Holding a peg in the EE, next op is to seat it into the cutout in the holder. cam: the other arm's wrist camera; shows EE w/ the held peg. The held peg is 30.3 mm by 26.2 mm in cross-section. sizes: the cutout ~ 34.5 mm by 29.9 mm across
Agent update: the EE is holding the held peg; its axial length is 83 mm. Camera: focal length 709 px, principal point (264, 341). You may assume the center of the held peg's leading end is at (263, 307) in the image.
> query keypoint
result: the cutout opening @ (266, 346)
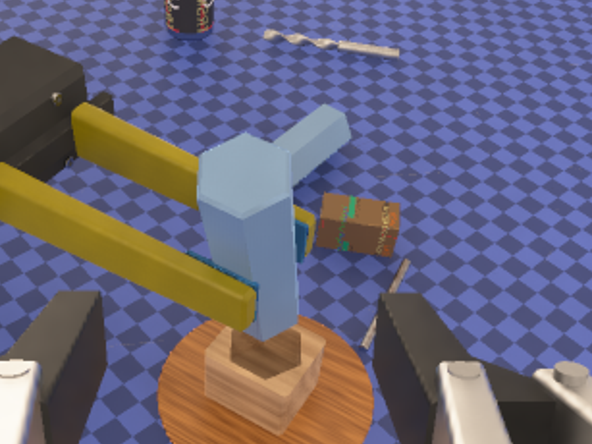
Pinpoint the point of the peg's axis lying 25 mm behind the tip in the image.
(259, 275)
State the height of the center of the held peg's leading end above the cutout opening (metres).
0.0316 m
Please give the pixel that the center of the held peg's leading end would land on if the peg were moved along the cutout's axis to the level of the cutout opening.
(259, 356)
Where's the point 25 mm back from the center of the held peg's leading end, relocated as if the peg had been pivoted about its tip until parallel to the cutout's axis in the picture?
(268, 261)
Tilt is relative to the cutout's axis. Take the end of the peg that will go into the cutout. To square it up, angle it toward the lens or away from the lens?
Toward the lens
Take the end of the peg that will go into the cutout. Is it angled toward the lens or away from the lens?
Away from the lens
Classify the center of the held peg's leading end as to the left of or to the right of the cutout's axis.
left
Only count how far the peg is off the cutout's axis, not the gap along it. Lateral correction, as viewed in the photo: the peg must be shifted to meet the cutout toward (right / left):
Right
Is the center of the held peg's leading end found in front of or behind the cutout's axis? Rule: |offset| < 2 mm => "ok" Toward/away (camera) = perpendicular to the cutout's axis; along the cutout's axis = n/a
in front
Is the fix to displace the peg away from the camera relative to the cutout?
Yes
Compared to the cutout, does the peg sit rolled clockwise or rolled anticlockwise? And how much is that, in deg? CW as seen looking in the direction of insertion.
0 degrees
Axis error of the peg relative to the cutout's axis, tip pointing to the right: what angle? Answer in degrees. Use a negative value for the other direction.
6
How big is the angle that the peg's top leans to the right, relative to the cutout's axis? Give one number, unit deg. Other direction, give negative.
-6
